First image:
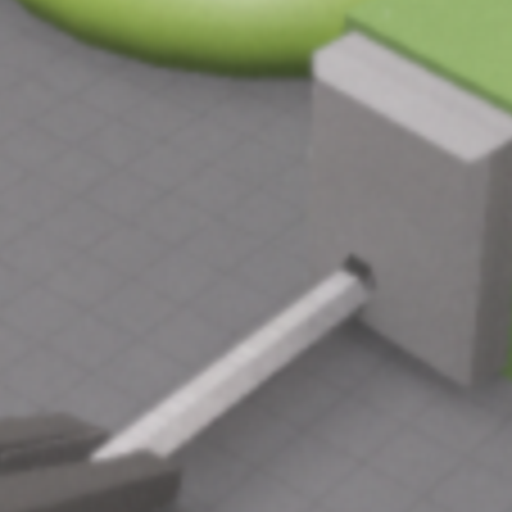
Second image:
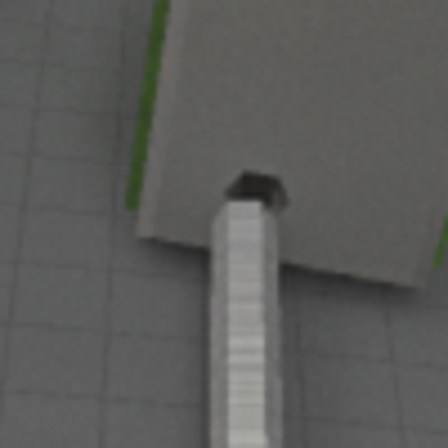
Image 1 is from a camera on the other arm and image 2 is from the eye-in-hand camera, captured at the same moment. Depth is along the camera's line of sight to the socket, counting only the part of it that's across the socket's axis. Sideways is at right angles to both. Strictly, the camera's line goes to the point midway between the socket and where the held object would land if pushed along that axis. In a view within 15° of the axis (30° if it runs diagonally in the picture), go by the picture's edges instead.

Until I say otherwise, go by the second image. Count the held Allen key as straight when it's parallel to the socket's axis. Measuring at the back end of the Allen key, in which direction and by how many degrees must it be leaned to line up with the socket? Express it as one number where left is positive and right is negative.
+5.9°
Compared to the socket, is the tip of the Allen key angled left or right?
Left.
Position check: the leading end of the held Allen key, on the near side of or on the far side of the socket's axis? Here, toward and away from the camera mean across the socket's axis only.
far side
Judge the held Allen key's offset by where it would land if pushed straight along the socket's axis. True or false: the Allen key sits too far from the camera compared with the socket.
True
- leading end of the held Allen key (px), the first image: x=352, y=290
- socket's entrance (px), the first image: x=359, y=275
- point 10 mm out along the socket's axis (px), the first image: x=311, y=304
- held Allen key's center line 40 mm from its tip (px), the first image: x=172, y=427
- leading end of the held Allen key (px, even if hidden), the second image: x=244, y=220
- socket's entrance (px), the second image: x=257, y=197
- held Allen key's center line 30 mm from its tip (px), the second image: x=246, y=411
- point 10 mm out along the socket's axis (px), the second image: x=248, y=253
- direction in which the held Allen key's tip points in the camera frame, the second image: [0.00, -0.77, 0.64]
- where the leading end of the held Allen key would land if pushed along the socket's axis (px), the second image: x=244, y=218
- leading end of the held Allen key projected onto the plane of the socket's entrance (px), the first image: x=354, y=289
